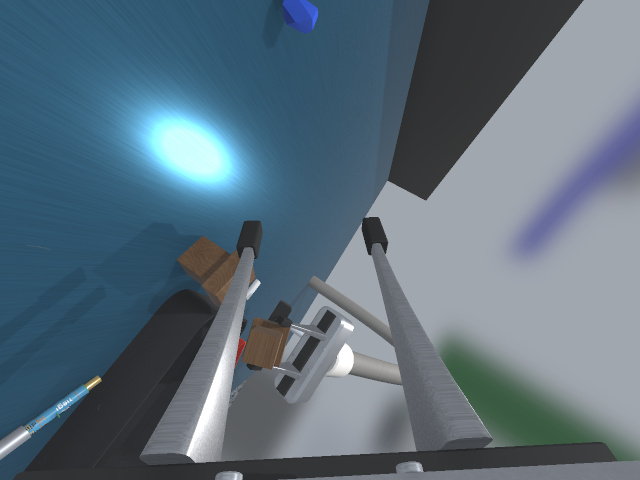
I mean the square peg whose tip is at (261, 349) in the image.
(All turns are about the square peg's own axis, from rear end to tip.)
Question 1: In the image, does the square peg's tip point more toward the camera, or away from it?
Toward
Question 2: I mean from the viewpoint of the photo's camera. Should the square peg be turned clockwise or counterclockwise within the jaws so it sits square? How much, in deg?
Clockwise, 19 deg
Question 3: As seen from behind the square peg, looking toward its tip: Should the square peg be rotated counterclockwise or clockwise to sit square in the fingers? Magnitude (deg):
Counterclockwise, 19 deg
